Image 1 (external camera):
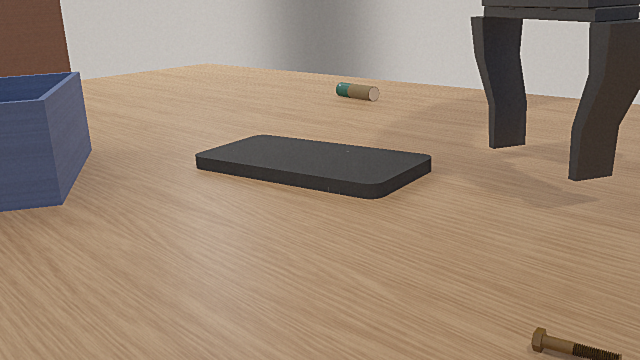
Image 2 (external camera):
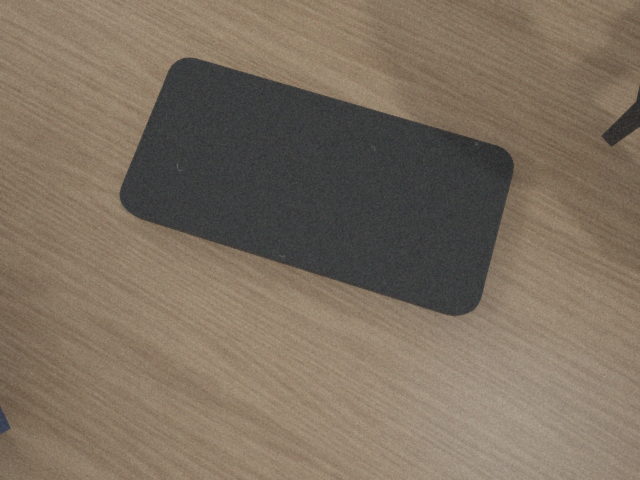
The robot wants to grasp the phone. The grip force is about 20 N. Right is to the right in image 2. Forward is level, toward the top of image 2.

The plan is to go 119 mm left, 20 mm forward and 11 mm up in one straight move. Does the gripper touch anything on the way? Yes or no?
No
